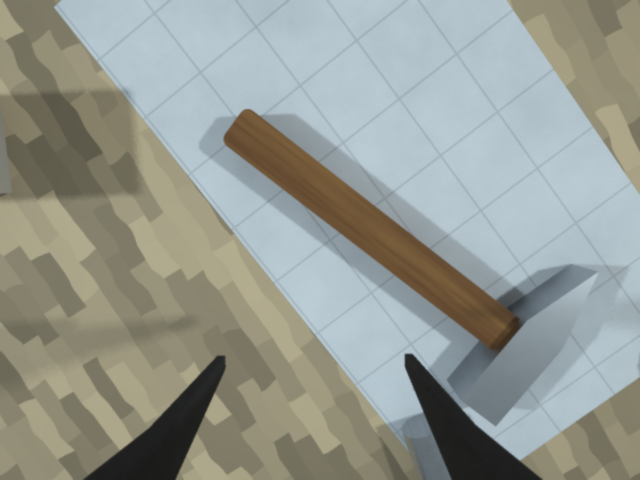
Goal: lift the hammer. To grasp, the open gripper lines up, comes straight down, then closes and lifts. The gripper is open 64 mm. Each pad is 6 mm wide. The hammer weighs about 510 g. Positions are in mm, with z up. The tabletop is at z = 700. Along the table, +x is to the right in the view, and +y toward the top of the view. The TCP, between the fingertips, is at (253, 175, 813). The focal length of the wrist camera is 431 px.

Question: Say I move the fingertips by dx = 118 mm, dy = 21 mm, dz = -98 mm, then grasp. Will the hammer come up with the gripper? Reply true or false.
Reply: false

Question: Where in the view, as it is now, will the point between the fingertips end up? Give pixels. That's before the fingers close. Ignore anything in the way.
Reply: (519, 259)

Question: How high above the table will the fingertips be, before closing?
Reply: 15 mm

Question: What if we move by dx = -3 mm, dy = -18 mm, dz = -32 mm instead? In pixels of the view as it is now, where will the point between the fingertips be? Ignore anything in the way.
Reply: (309, 372)

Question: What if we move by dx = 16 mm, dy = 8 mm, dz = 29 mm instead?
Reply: (367, 373)
